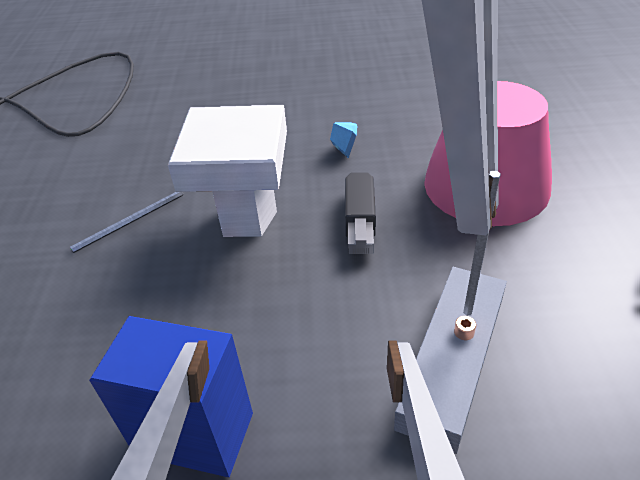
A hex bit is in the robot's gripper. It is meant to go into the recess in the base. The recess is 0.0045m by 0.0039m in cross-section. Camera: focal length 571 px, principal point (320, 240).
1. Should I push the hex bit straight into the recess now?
Yes. It's lined up and straight, so guide it straight in.
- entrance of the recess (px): (465, 323)
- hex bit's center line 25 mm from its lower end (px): (477, 264)
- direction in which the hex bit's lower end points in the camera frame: [0.05, 0.72, 0.69]
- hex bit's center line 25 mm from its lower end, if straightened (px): (477, 264)
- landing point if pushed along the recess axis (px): (465, 323)
